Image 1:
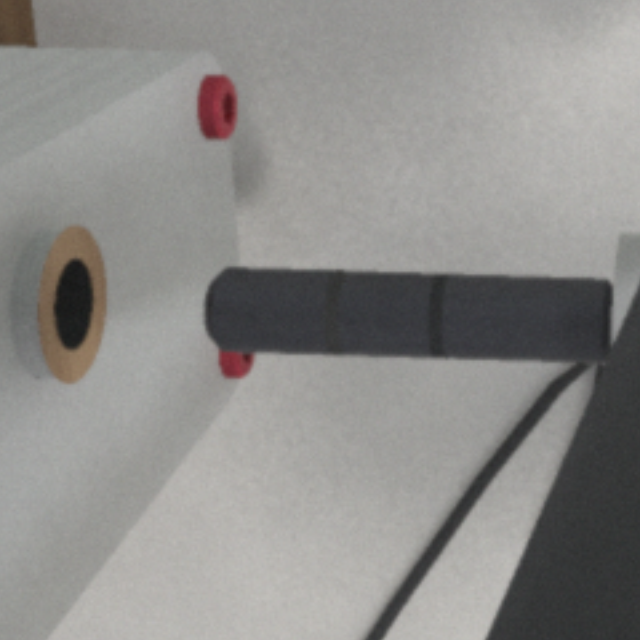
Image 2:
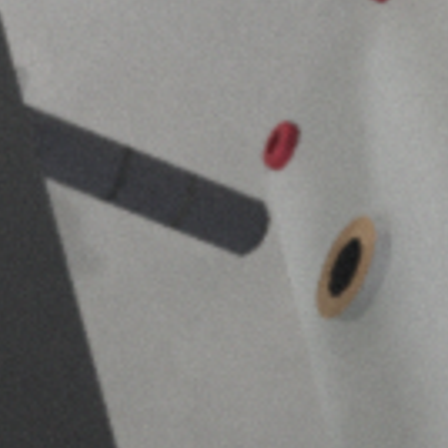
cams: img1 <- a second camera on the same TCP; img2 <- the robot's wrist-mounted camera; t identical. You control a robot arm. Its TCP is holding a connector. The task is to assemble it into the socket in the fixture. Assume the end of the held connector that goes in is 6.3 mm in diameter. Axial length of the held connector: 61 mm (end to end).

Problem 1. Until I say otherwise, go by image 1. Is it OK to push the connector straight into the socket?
Yes. It's lined up and straight, so slide it straight in.
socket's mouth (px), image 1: (73, 304)
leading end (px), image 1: (214, 309)
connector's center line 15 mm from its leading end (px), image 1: (416, 315)
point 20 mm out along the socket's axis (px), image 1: (343, 311)
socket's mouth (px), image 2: (345, 267)
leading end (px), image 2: (259, 232)
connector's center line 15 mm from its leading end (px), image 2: (131, 180)
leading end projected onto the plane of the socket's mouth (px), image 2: (345, 266)
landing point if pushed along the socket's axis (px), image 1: (73, 305)
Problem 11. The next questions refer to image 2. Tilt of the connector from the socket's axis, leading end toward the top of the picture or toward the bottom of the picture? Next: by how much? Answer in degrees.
0.1° down
